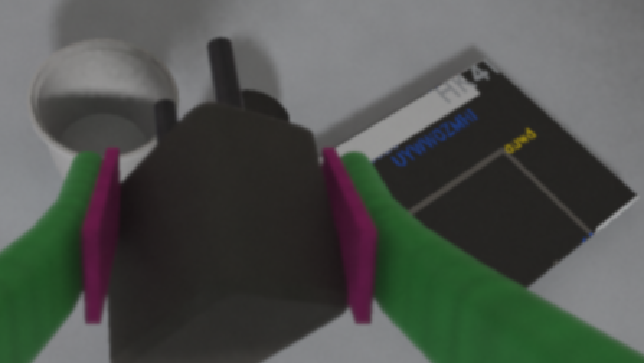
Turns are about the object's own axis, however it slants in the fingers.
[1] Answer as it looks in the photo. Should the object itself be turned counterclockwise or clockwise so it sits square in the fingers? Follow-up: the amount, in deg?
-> Counterclockwise, 31°
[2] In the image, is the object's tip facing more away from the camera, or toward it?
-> Away
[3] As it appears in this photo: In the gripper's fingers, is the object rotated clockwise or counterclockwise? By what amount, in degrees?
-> Clockwise, 31°
